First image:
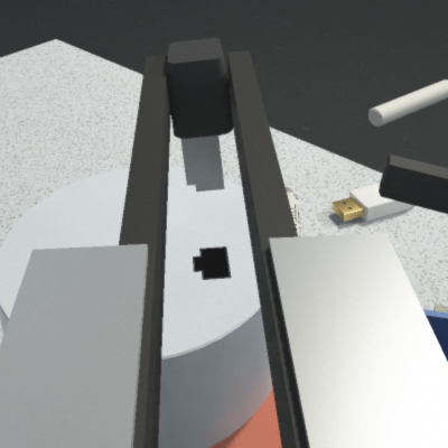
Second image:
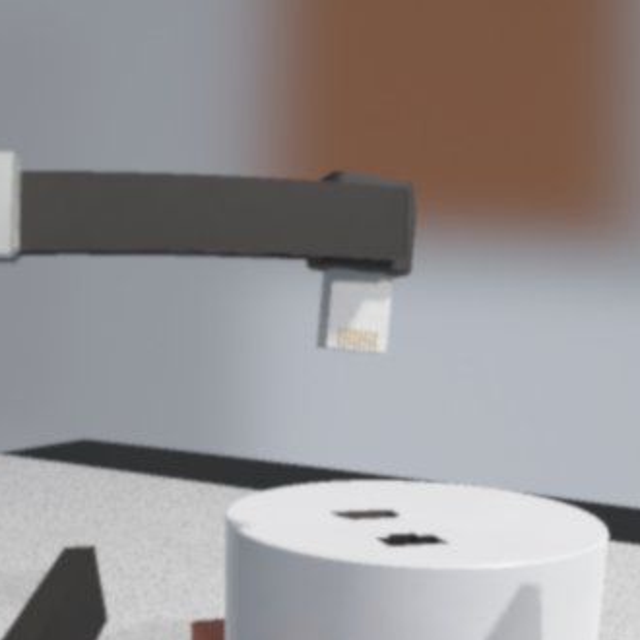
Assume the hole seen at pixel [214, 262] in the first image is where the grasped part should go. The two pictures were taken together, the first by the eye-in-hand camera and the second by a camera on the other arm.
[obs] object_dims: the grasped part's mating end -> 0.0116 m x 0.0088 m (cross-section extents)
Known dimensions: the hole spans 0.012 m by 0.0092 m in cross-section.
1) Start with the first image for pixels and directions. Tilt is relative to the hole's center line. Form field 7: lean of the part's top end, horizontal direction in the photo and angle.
Left, 3°
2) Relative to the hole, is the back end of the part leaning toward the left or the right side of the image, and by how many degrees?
Toward the left side, 3 degrees
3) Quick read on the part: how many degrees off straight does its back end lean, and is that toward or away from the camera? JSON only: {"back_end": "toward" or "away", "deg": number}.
{"back_end": "away", "deg": 4}
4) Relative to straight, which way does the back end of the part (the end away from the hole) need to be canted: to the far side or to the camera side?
Camera side
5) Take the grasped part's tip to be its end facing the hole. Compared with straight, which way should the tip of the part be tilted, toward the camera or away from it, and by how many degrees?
Away from the camera, 4°
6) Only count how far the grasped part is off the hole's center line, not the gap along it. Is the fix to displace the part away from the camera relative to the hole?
Yes
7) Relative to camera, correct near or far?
Far
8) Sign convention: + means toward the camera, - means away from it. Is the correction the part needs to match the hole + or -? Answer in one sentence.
The correction is -.
